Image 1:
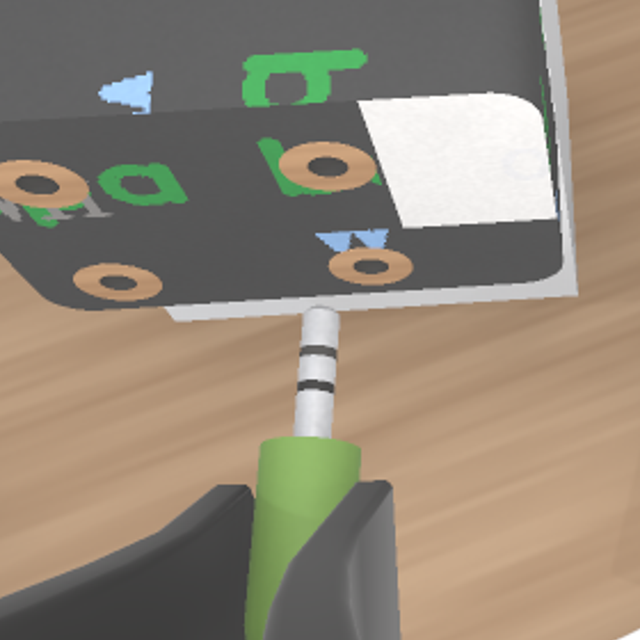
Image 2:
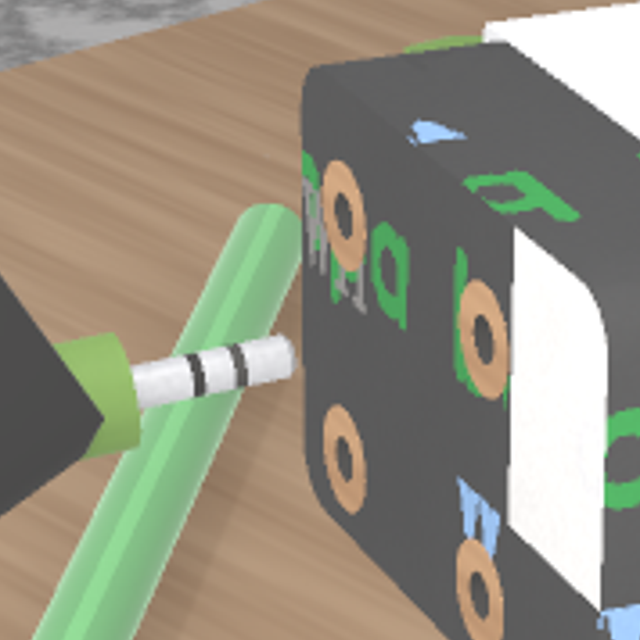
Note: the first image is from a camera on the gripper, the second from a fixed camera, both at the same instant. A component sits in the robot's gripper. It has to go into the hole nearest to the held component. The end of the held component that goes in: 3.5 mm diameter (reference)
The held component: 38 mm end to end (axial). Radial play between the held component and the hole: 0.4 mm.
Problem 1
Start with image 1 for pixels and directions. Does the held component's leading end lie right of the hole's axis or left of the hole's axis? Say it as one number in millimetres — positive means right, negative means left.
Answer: -0.3
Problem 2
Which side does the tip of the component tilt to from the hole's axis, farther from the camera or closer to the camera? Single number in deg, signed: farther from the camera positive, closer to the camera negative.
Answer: -5.8
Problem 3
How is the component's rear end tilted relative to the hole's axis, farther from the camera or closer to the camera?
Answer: farther
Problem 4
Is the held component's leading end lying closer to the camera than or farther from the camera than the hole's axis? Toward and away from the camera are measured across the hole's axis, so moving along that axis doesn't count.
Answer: closer
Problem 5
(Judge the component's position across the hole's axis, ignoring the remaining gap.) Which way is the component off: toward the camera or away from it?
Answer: Toward the camera, 1.5 mm.
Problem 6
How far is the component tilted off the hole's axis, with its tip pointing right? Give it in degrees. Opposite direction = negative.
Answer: +3.1
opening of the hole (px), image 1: (327, 166)
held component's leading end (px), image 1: (322, 309)
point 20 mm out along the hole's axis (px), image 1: (324, 344)
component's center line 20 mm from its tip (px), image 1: (306, 510)
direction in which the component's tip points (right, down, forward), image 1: [0.00, -0.96, 0.29]
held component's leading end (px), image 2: (291, 354)
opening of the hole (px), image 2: (484, 339)
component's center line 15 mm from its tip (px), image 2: (111, 392)
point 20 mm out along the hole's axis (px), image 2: (256, 377)
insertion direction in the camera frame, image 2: [0.92, -0.19, 0.35]
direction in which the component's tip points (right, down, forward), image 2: [0.94, -0.23, 0.25]
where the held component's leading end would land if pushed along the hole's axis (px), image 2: (484, 323)
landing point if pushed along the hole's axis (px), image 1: (324, 159)
